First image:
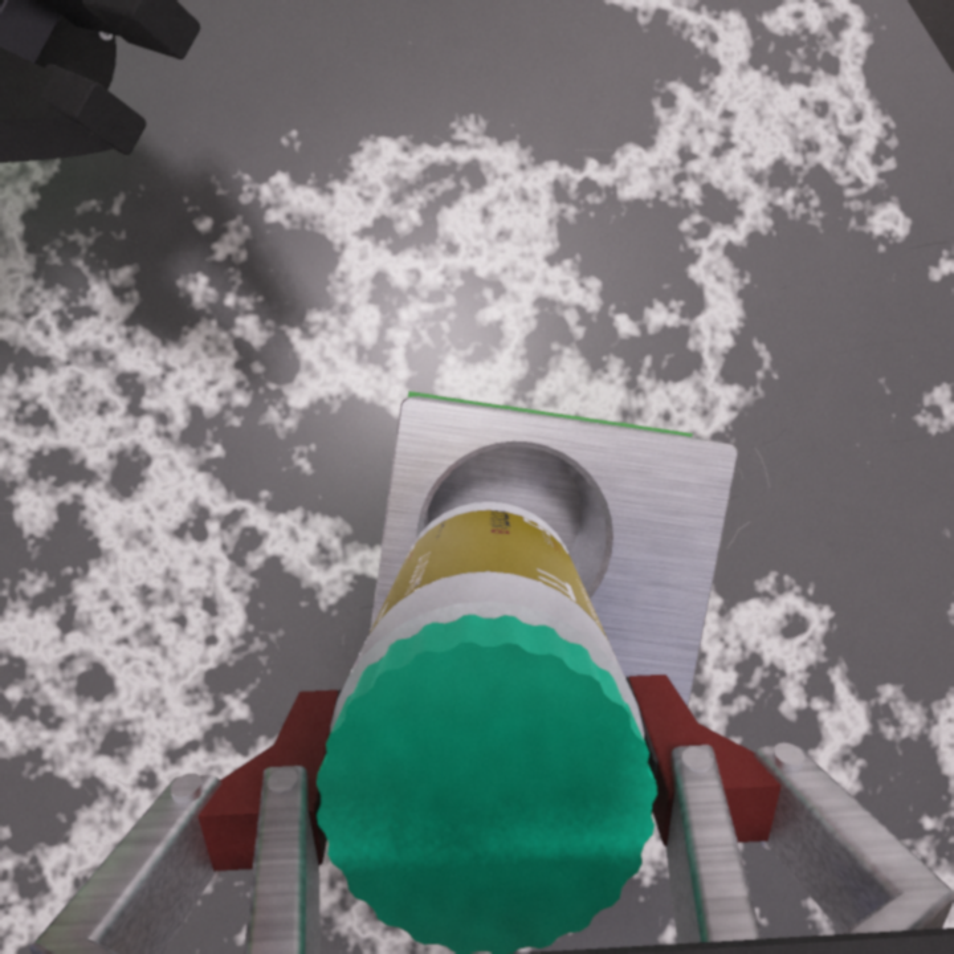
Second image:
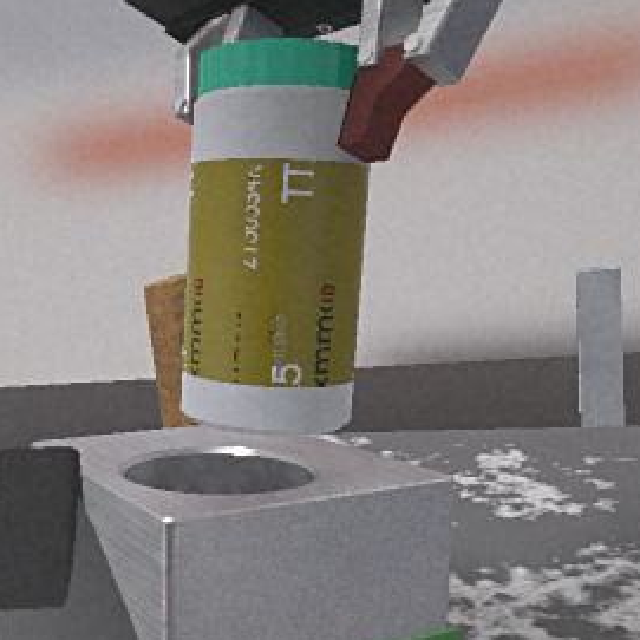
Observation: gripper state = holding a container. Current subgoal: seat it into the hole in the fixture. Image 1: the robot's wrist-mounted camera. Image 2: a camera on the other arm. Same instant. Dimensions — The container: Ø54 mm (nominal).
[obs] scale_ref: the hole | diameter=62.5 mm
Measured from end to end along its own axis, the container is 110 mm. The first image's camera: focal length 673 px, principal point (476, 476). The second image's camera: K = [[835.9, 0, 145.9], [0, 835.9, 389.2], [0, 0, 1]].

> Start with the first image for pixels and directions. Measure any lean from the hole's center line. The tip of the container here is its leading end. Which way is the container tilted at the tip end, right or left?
Right
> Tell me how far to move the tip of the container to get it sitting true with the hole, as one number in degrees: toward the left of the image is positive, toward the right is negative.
3°
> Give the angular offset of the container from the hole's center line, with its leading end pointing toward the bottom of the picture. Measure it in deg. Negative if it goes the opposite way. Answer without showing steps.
-1
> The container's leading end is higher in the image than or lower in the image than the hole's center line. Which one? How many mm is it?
Lower, 11 mm
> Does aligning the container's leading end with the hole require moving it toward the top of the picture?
Yes
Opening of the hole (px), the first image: (515, 539)
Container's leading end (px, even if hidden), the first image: (488, 585)
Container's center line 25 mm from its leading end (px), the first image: (487, 612)
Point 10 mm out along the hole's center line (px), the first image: (518, 546)
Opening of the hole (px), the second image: (218, 468)
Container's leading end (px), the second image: (264, 417)
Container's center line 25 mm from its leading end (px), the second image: (268, 340)
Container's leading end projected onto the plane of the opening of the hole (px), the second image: (263, 469)
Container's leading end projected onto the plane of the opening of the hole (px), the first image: (485, 571)
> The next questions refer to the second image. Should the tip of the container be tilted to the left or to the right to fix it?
The tip should be tilted to the right.
